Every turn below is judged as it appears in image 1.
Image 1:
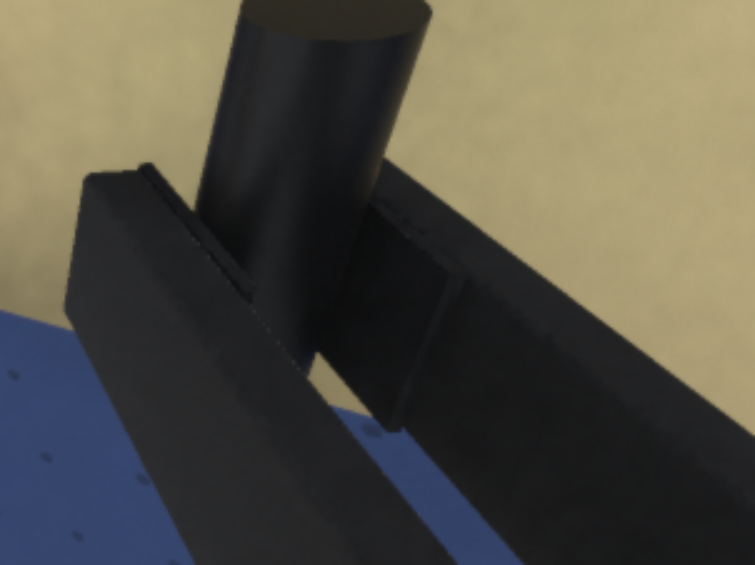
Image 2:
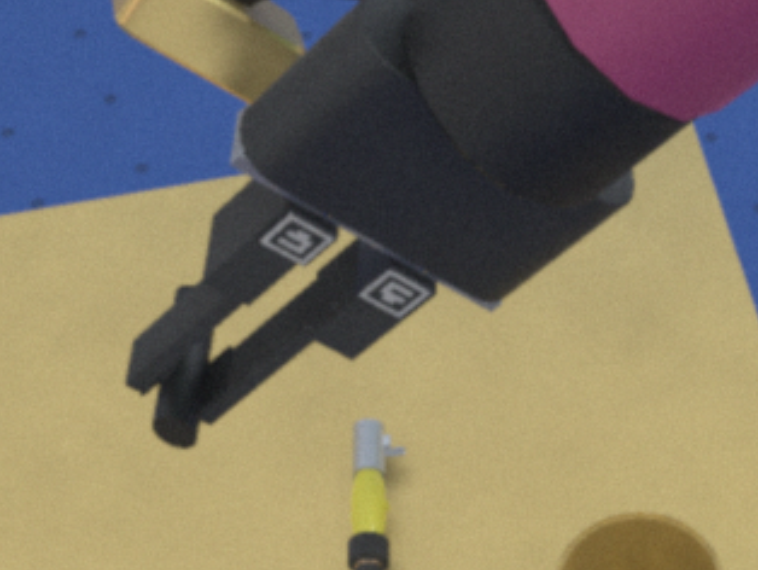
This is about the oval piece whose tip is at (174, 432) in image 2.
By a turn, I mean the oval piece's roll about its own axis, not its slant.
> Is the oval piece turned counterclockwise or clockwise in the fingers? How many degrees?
counterclockwise, 24°
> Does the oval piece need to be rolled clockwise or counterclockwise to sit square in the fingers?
clockwise
